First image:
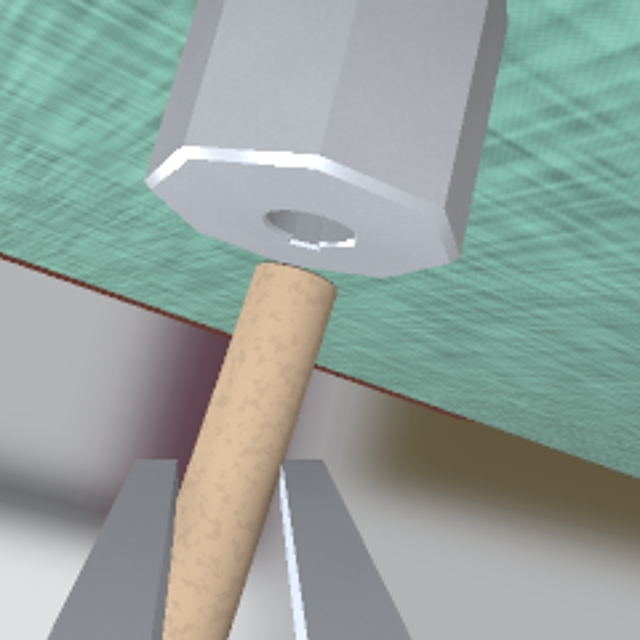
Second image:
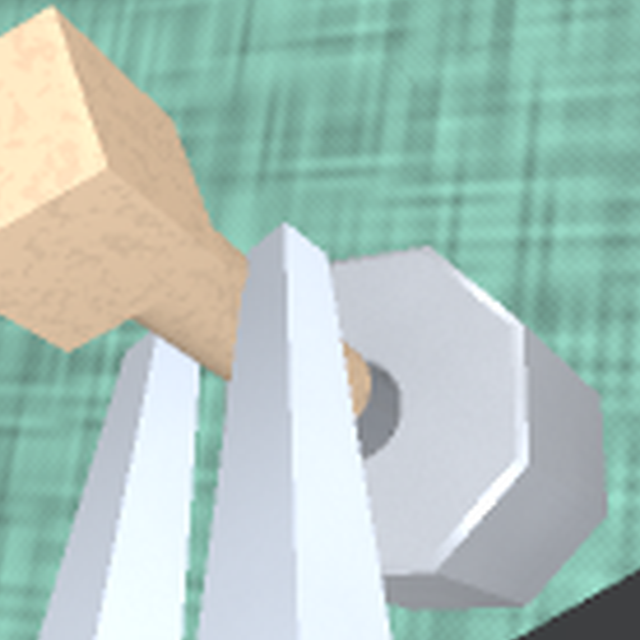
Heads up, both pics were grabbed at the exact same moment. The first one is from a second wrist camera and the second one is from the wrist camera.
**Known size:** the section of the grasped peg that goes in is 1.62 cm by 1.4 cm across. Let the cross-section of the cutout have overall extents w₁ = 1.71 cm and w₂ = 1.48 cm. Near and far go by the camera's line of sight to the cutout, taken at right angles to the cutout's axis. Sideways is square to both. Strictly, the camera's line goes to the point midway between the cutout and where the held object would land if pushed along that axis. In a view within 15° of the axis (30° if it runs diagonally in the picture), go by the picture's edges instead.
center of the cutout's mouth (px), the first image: x=309, y=229
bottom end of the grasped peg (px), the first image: x=297, y=277
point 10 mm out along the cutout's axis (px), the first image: x=295, y=286
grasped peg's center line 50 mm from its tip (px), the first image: x=198, y=578
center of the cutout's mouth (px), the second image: x=352, y=409
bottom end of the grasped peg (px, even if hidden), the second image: x=326, y=389
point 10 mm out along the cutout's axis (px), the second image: x=323, y=393
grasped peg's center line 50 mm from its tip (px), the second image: x=165, y=267
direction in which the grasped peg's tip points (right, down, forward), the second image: [0.36, 0.34, 0.87]
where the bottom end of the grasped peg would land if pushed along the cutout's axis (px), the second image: x=349, y=402
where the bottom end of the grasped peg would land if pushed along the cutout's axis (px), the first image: x=308, y=232
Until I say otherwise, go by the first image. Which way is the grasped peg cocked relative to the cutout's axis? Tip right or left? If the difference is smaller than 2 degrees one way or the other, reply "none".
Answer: right
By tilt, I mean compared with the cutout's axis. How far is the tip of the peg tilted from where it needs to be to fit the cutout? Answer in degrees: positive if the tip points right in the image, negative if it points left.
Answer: +4°
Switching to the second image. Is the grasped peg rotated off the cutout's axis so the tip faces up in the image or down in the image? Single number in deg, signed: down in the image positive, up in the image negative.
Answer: 3
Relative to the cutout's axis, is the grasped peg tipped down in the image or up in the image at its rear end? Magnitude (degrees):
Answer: up, 3 degrees
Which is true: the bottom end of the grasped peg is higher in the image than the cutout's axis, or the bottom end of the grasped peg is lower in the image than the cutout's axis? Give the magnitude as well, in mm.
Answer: higher, 0.7 mm
